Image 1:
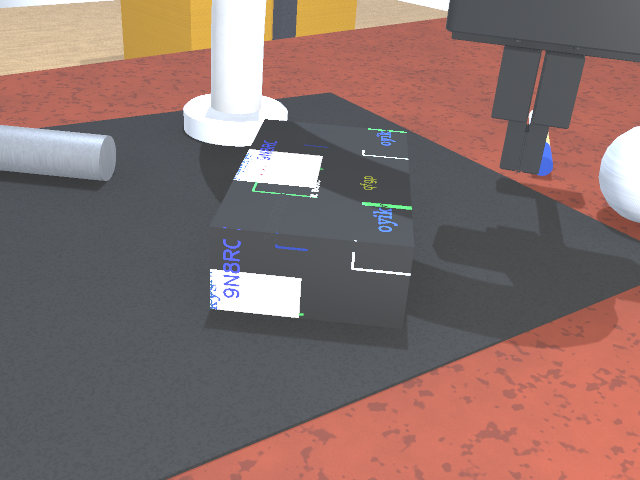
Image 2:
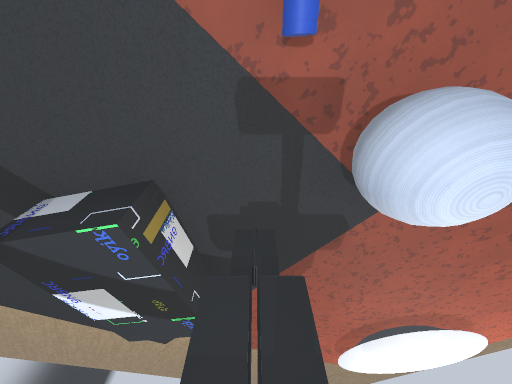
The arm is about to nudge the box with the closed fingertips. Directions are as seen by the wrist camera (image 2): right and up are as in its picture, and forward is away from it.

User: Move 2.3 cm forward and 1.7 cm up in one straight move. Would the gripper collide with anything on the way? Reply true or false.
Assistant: false
